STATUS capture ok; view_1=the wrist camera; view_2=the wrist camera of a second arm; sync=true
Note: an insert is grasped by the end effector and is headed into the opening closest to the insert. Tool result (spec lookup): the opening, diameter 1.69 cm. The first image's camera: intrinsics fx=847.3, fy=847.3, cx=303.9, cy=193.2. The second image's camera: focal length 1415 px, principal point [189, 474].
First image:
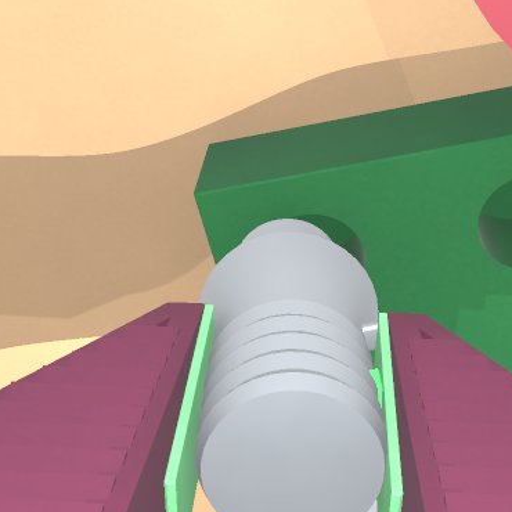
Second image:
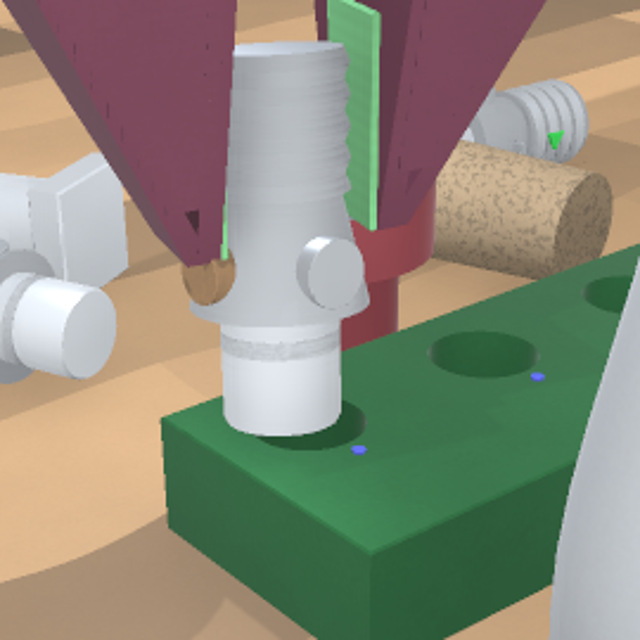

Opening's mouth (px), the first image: [312, 261]
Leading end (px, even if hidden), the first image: [287, 266]
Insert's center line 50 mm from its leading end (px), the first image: [292, 467]
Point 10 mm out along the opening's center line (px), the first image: [311, 296]
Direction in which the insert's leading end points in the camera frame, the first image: [-0.03, -0.33, 0.94]
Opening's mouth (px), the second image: [307, 422]
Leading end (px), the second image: [282, 417]
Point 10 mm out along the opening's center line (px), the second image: [307, 359]
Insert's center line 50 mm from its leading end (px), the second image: [271, 52]
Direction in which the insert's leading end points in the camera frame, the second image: [0.05, 0.93, 0.37]
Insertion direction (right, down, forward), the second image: [0.05, 0.86, 0.50]
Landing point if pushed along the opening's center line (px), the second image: [282, 427]
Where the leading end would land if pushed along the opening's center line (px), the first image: [287, 260]
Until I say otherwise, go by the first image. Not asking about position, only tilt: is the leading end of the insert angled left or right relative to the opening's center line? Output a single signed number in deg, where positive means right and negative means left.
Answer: -3
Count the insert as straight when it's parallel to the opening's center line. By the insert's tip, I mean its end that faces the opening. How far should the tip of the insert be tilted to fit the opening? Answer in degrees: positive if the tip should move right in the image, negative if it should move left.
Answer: +3°
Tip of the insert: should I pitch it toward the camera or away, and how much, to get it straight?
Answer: Toward, 8°
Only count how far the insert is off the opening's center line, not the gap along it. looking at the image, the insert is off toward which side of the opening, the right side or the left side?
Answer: the left side
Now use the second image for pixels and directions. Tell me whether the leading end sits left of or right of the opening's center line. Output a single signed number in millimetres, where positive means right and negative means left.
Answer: -3.6
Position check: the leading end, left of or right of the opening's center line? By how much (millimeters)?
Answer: Left, 3.6 mm
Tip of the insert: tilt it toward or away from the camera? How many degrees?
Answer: Away, 9°
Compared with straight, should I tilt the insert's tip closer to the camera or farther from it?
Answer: Farther from the camera.
